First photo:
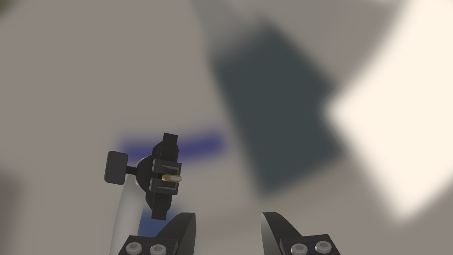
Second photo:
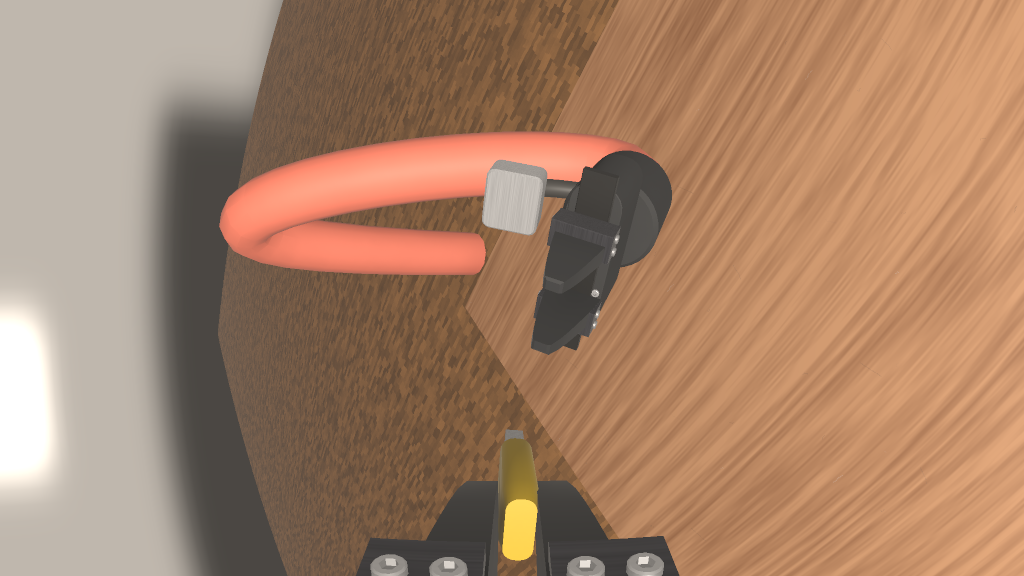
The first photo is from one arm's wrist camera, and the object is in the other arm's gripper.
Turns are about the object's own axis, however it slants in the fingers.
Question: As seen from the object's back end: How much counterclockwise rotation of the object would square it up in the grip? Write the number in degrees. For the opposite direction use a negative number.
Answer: +5
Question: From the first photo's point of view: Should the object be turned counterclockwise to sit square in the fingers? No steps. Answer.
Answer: No
